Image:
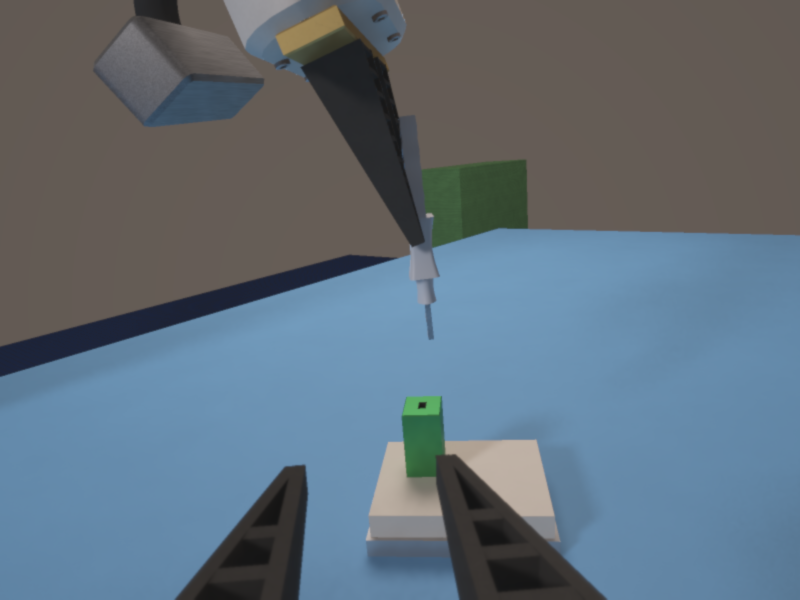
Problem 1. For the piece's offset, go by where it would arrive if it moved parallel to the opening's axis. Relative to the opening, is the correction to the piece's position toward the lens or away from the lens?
Away from the lens

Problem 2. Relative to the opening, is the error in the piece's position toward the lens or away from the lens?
Toward the lens

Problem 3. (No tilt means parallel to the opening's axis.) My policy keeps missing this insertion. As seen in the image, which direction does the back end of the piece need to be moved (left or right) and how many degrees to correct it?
Right, 2 degrees

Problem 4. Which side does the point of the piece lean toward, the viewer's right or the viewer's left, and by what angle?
The viewer's right, 2°

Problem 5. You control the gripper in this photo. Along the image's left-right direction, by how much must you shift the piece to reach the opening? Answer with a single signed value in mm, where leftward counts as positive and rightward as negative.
+5.2 mm
